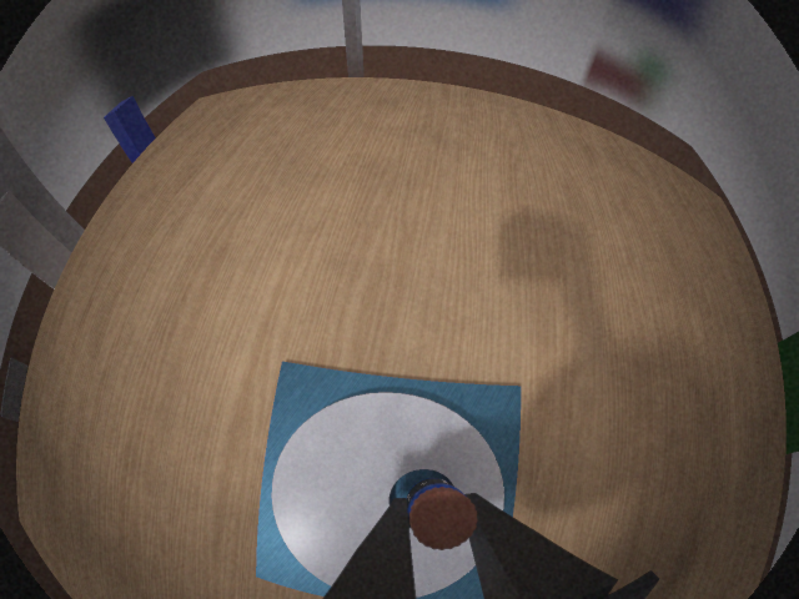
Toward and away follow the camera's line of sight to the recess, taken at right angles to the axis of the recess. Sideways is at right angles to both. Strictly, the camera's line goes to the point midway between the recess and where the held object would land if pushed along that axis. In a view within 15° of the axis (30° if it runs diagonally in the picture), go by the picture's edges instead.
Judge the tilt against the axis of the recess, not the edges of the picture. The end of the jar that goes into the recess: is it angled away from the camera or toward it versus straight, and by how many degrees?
Away from the camera, 3.7°
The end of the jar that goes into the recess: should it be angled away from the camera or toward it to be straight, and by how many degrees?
Toward the camera, 3.7°
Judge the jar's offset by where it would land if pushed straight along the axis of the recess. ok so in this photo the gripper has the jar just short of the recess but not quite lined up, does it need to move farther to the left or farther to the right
farther to the left
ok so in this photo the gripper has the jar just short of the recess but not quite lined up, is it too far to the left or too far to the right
too far to the right
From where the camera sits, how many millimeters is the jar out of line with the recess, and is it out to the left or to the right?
4.1 mm, to the right
